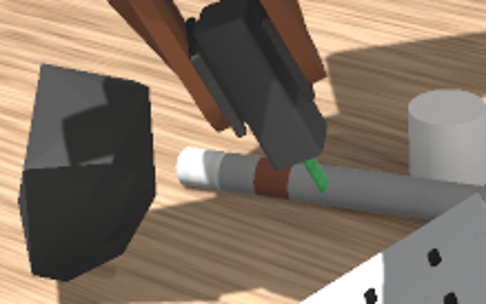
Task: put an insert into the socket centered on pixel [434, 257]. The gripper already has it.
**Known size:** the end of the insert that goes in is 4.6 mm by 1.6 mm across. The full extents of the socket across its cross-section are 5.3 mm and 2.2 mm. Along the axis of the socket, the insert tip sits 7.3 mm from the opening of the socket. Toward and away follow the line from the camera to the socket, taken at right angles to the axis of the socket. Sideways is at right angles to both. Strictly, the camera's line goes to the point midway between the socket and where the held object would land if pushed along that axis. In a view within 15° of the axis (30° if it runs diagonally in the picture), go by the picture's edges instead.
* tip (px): (324, 186)
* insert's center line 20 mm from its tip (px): (281, 113)
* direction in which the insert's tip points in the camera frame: [0.42, 0.81, 0.41]
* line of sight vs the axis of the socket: 56 deg
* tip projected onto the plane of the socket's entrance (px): (342, 211)
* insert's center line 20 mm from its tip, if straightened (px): (273, 118)
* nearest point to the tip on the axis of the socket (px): (415, 231)

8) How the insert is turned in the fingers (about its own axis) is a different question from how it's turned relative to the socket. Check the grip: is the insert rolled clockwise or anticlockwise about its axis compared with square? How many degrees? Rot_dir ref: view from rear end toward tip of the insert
Can't tell exactly from this view: probably between 30 deg clockwise and 9 deg anticlockwise. A closer look or another angle would help.

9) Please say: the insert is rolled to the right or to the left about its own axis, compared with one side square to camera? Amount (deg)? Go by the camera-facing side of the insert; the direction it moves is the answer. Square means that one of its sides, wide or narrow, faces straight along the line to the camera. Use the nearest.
Unclear from this view: probably between 30 deg left and 9 deg right. A closer look or another angle would help.

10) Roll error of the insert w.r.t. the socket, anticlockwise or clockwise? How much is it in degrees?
Hard to tell from this view: somewhere between 20 deg clockwise and 19 deg anticlockwise. I'd look again from closer, or from another side.

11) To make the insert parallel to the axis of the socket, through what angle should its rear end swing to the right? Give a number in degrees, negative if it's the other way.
-5

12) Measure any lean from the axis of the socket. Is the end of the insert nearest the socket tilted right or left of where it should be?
left

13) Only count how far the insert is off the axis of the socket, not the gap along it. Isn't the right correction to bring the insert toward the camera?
Yes

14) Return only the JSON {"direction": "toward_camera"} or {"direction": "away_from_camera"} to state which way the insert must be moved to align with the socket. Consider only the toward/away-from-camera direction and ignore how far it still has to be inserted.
{"direction": "toward_camera"}
